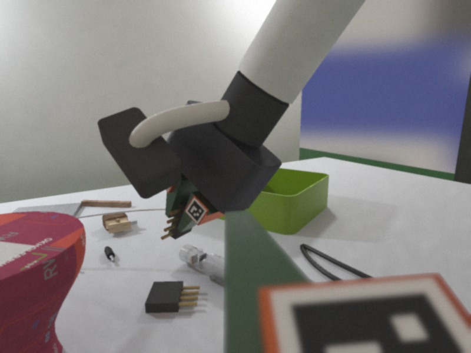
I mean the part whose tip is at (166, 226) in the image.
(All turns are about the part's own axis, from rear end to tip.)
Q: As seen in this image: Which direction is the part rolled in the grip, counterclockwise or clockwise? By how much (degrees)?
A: counterclockwise, 14 degrees
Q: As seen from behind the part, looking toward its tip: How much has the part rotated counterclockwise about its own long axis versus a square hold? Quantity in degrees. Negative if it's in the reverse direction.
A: -14
